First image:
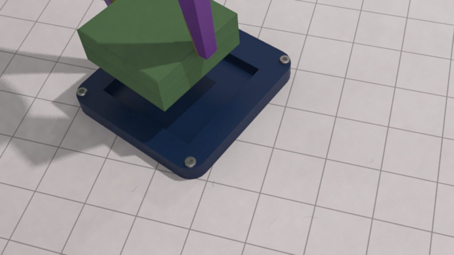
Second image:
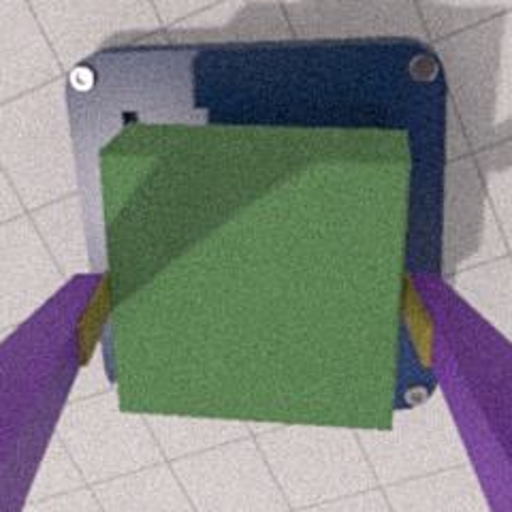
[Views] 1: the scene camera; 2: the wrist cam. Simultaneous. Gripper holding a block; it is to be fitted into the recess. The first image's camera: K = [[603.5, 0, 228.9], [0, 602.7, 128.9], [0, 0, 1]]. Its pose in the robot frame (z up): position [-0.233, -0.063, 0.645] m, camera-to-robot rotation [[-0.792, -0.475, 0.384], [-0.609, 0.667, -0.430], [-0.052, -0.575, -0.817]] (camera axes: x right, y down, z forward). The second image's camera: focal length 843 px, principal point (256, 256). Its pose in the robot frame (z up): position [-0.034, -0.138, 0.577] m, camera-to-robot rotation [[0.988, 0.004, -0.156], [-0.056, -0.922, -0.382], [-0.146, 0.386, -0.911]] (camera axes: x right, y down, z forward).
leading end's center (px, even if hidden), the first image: (163, 52)
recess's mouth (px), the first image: (181, 79)
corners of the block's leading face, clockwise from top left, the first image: (89, 59), (162, 1), (237, 44), (164, 110)
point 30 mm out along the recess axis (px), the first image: (174, 43)
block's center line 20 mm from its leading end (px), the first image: (157, 25)
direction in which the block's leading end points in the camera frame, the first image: [0.07, 0.58, 0.81]
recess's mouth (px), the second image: (258, 233)
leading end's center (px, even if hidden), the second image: (265, 253)
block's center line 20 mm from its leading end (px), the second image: (253, 292)
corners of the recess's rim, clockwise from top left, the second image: (121, 110), (386, 104), (386, 347), (148, 342)
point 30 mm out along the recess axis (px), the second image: (238, 283)
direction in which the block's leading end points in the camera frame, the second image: [0.13, -0.39, 0.91]
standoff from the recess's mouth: 23 mm
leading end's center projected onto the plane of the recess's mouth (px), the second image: (278, 217)
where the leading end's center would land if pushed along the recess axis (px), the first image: (169, 80)
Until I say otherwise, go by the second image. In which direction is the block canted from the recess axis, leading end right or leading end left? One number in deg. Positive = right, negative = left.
-1
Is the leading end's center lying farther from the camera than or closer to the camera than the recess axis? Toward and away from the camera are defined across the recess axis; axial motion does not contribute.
closer
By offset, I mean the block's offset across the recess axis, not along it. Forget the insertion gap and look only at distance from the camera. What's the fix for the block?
Move it away from the camera.
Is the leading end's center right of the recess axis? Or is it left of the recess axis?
right
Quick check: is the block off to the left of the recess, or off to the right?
It's off to the right.
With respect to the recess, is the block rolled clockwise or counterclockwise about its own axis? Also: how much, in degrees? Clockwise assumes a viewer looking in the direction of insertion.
clockwise, 3°
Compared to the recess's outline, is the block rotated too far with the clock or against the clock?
with
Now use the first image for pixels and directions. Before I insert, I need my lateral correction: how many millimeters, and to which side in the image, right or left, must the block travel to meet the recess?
7 mm, right
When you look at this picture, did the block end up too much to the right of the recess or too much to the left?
left
